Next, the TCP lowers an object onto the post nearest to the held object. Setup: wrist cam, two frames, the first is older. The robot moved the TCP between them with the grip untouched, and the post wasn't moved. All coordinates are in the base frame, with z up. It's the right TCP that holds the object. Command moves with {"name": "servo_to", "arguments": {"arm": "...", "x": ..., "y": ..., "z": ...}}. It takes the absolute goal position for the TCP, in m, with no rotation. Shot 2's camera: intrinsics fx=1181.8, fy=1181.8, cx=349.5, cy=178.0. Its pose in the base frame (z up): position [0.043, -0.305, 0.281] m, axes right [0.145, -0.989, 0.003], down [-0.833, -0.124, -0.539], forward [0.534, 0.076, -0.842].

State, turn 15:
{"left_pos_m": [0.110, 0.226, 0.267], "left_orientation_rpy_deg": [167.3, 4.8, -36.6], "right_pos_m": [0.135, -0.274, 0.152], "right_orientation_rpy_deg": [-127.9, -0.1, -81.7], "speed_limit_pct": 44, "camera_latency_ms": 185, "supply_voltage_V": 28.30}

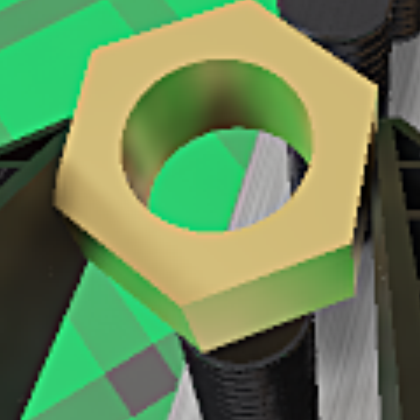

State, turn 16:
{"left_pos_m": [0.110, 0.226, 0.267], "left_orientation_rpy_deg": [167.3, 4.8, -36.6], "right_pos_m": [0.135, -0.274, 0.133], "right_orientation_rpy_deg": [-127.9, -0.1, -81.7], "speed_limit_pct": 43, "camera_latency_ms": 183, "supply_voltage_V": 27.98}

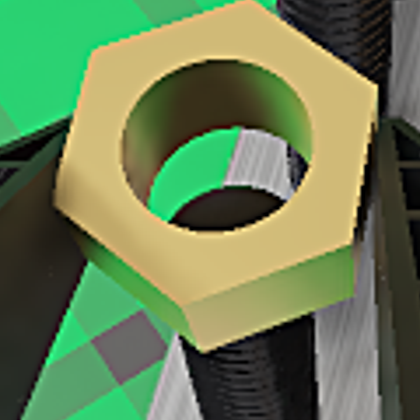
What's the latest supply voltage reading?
27.98 V
